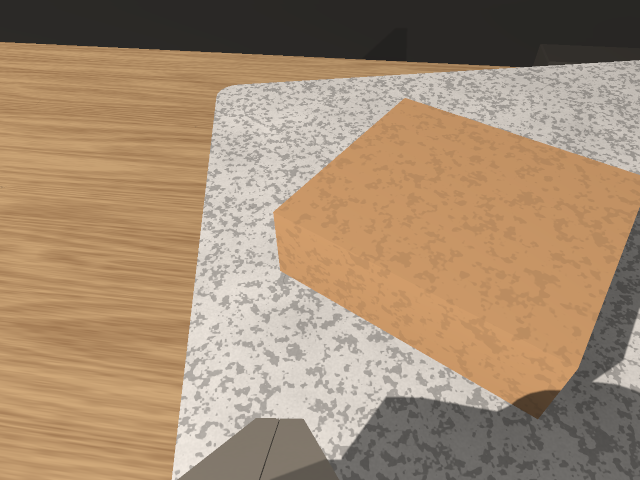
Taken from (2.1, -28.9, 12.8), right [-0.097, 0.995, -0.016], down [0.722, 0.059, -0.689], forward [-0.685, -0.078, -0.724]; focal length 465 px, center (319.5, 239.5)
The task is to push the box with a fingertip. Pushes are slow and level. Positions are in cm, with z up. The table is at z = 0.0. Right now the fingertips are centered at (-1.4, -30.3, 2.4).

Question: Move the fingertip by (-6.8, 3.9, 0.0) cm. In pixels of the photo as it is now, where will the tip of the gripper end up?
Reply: (439, 233)

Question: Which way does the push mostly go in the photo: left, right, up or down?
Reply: up

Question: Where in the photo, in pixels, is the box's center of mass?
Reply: (458, 226)

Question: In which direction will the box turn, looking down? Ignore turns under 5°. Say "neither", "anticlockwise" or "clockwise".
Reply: neither

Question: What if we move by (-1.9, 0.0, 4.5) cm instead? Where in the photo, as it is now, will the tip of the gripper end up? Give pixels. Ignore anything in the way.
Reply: (277, 240)

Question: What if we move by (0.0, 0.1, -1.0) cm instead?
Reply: (290, 465)
